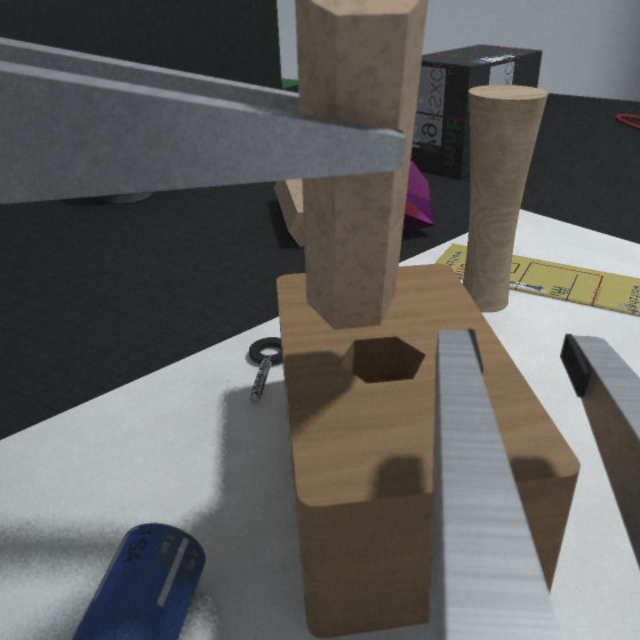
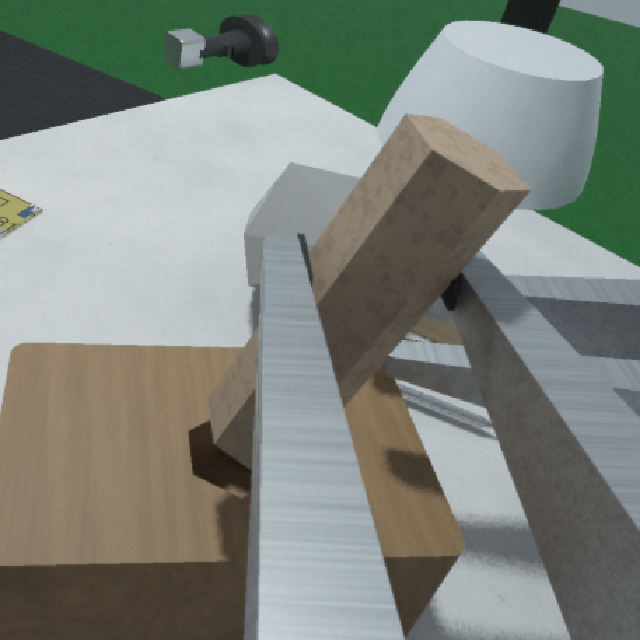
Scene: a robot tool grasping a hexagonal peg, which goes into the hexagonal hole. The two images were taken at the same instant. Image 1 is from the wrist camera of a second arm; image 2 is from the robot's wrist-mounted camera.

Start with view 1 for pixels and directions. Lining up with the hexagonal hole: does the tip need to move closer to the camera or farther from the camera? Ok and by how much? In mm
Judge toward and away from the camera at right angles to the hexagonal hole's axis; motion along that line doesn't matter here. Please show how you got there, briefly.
View 1: tip at [351, 298], hexagonal hole at [382, 358]
View 2: tip at [252, 430], hexagonal hole at [233, 452]
Let g be the gap along the axis, d the offset away from view 1's camera, and s the offset to the right in view 1
s ≈ -8.2 mm
In view 1 it looks 15.0 mm out along the axis: 0.83 g + 0.56 d + 0.02 s = 15.0
In view 2 it looks 2.6 mm across the axis (right is positive): -0.98 d - 0.19 s = 2.6
Solving: g = 19.0 mm, d = -1.1 mm
Answer: 1.1 mm farther
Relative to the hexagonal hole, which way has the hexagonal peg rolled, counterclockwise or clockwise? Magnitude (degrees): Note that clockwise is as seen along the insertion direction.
0°
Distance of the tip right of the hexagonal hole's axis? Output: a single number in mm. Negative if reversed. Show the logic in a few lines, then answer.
Tip at [351, 298], hexagonal hole at [382, 358]
Gap along the axis ≈ 19.0 mm
Pushed straight in, it lands at [352, 360]
Its miss has a component of 30.4 px left
Scale that way ≈ 3.69 px/mm
Offset = 30.4 / 3.69 = 8.2 mm
Answer: -8.2
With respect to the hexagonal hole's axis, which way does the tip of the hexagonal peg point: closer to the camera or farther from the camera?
farther
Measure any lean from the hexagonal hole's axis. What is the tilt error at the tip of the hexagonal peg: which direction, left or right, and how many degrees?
Left, 2°
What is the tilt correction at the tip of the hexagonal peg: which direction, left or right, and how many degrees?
Right, 2°
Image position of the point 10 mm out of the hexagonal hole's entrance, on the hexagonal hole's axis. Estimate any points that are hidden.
[383, 327]
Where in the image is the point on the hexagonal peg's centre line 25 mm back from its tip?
[354, 221]
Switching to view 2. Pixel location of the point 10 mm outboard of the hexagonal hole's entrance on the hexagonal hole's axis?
[240, 425]
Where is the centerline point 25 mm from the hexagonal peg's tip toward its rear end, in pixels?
[311, 353]
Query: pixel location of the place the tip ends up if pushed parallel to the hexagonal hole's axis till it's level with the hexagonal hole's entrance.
[237, 482]
